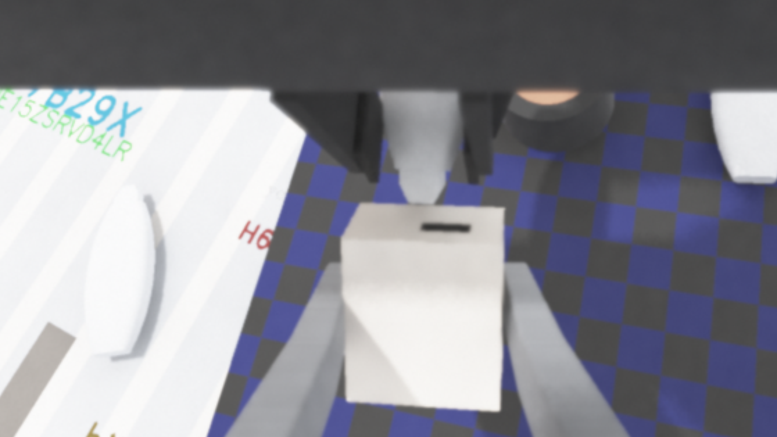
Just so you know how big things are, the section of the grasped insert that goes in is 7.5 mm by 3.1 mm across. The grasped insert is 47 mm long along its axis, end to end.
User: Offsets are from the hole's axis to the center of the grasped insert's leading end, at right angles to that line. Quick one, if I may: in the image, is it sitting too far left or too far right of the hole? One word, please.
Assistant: left
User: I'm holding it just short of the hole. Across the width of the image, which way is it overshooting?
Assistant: To the left.
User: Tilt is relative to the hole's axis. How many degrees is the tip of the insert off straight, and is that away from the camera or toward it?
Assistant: 21°, toward the camera
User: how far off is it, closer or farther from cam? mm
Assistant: farther, 9.0 mm
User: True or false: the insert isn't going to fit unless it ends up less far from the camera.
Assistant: True
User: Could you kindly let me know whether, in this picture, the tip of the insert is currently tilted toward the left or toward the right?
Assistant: The tip is tilted toward the left.
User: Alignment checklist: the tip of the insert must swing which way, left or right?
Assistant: right
